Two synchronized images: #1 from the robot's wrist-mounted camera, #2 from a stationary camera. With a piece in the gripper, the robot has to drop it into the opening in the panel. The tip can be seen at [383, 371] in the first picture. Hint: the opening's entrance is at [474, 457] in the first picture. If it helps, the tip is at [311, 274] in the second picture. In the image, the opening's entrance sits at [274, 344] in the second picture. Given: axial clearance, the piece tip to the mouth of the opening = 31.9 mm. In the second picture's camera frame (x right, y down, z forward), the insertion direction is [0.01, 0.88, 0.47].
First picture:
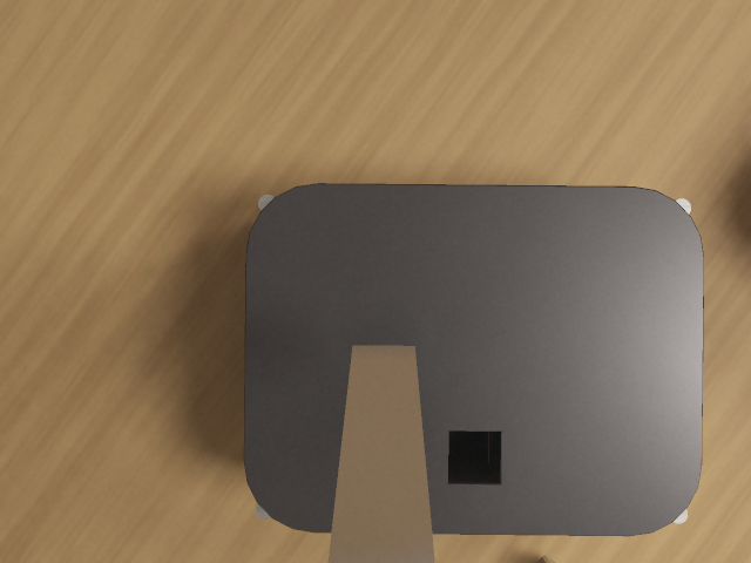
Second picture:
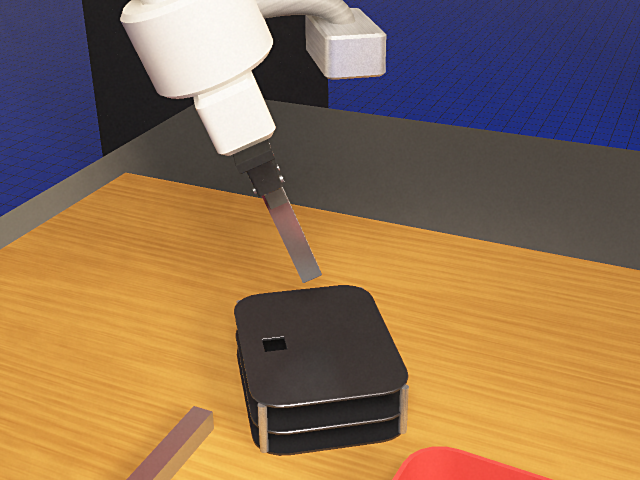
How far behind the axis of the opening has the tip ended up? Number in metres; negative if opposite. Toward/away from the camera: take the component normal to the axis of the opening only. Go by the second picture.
0.0283
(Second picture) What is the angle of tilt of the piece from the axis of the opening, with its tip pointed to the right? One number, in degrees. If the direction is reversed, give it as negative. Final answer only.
21
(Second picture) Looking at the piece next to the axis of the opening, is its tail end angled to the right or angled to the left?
left
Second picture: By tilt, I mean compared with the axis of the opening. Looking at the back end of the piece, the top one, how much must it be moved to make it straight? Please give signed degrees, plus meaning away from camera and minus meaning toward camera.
+3°
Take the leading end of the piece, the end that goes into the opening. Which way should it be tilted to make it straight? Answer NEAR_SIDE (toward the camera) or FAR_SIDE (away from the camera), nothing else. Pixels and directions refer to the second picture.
NEAR_SIDE
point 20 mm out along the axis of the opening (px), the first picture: [487, 483]
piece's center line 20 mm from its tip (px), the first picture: [382, 425]
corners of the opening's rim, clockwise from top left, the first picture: [448, 431], [501, 431], [500, 484], [448, 483]
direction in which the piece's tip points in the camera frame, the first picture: [0.01, -0.36, 0.93]
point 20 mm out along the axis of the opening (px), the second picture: [273, 316]
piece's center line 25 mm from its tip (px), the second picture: [296, 243]
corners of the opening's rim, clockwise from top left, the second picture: [261, 339], [284, 336], [287, 349], [264, 351]
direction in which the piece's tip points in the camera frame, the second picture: [0.36, 0.79, 0.49]
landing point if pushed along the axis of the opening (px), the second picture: [311, 317]
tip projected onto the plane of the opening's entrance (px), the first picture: [383, 352]
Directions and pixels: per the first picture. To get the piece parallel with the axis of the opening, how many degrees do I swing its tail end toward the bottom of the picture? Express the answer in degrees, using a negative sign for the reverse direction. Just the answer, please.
-21
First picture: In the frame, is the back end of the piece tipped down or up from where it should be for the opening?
down
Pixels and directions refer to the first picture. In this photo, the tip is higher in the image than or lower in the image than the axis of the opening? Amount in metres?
0.0279 m higher
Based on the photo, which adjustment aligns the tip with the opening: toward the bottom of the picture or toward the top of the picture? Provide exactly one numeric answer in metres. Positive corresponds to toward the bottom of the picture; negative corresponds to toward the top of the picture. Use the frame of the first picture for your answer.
0.0279
